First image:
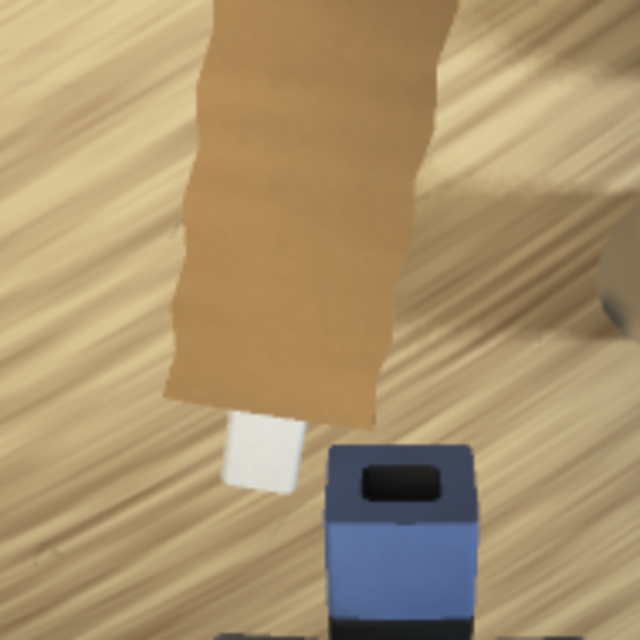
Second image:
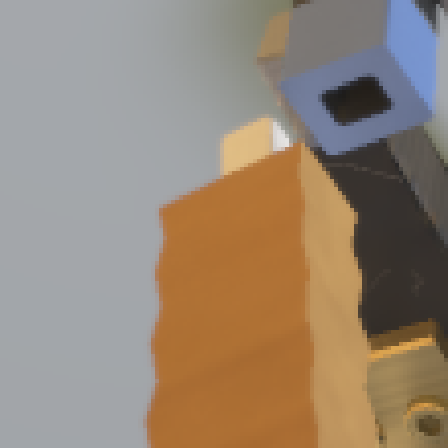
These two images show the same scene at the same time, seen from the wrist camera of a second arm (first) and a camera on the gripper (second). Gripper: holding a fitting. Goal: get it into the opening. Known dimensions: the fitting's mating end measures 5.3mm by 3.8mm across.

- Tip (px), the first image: (259, 473)
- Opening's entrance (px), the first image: (401, 483)
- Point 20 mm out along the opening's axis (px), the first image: (403, 253)
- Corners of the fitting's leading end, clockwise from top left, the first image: (226, 451), (298, 463), (294, 495), (220, 484)
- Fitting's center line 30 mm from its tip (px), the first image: (315, 110)
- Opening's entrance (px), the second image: (356, 101)
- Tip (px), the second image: (256, 141)
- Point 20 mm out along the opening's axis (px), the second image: (337, 275)
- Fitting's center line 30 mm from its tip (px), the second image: (260, 403)
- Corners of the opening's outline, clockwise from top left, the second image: (315, 94), (373, 73), (396, 107), (339, 128)
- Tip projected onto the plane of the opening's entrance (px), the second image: (256, 136)
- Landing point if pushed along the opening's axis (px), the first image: (260, 479)
